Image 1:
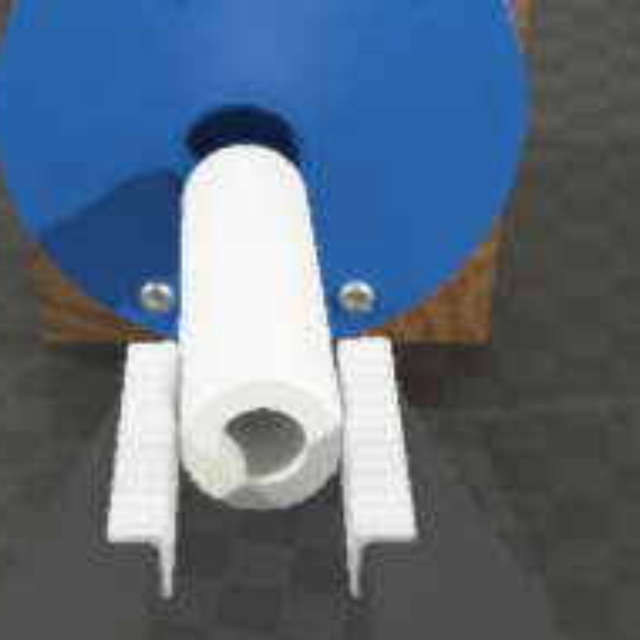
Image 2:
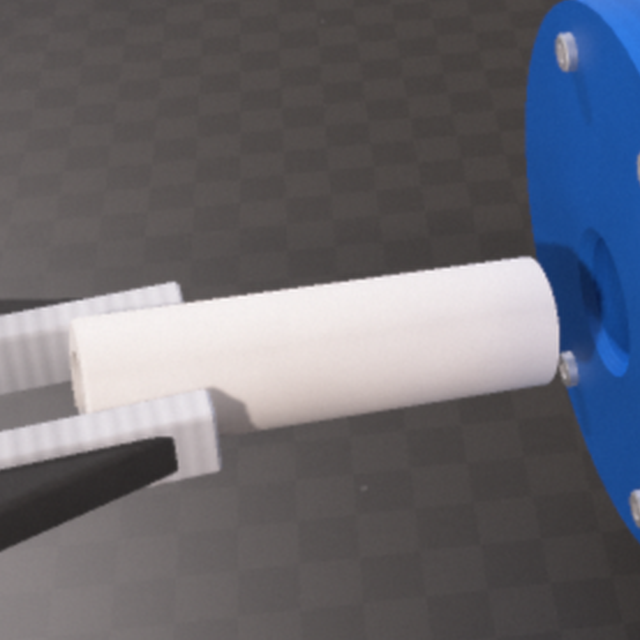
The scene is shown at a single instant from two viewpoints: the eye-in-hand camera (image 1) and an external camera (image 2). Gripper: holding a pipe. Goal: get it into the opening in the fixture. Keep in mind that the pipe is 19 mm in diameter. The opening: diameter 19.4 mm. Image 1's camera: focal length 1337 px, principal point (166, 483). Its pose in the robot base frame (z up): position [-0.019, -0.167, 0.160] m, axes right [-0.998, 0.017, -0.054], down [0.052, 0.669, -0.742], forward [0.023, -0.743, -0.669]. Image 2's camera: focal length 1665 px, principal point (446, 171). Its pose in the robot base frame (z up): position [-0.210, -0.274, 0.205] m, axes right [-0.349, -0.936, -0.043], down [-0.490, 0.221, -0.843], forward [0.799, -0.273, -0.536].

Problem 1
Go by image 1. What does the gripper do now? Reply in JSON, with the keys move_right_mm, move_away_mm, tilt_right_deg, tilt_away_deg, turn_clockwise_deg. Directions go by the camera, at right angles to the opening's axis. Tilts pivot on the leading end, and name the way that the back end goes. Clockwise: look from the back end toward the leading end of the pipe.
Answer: {"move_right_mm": -1.3, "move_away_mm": 0.3, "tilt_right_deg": -3, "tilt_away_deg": 7, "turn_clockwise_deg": 0}
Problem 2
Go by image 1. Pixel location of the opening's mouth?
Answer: (238, 169)
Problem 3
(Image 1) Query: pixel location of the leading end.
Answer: (244, 204)
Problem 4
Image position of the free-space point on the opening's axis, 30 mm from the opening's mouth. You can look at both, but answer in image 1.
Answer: (230, 273)
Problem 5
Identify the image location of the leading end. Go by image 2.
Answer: (534, 320)
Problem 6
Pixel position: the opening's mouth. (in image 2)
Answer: (603, 302)
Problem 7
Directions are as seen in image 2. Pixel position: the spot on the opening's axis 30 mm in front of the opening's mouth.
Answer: (409, 340)
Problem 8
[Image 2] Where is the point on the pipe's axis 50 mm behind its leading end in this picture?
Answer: (200, 370)
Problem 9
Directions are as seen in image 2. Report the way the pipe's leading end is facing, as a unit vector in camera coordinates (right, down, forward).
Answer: [0.94, -0.11, 0.31]
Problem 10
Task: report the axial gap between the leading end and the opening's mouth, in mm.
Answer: 11 mm
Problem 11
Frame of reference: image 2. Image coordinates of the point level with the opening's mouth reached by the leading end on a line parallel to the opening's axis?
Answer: (606, 306)
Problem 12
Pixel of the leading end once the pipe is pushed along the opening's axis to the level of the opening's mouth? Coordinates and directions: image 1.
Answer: (246, 168)
